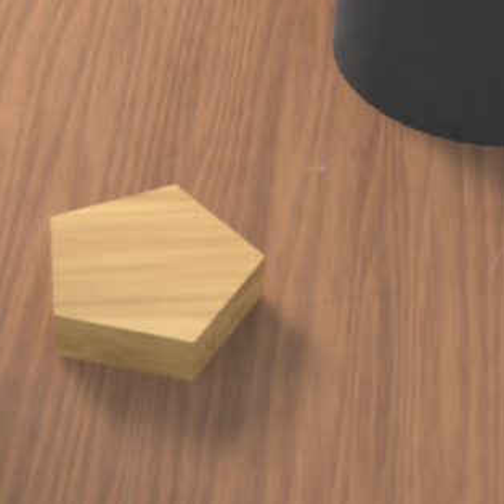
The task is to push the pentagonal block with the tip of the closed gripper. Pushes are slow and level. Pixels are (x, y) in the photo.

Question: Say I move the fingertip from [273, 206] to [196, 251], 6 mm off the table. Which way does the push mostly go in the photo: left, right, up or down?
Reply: left

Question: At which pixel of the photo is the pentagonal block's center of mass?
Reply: [147, 280]

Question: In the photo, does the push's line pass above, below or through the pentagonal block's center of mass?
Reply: Through it

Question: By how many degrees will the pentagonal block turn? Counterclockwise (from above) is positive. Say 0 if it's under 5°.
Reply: 0
